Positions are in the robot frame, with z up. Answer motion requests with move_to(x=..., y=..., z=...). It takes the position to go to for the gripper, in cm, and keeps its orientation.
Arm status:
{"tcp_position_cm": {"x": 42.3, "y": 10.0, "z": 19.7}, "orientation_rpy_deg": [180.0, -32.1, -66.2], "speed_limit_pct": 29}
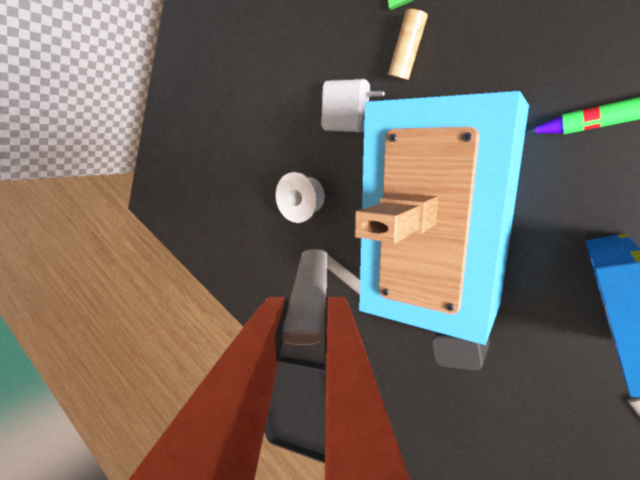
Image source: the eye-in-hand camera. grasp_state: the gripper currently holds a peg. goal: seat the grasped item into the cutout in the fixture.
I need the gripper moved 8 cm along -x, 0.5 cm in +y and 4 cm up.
move_to(x=34.3, y=10.5, z=23.7)
